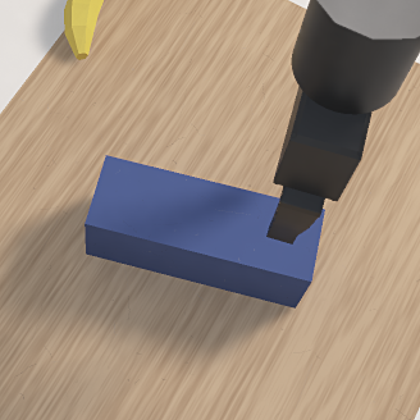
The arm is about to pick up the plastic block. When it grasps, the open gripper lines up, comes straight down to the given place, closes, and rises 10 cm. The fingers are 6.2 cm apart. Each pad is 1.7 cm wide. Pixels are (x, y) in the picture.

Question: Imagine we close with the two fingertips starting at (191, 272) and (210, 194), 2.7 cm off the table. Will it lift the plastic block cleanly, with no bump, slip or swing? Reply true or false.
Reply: true
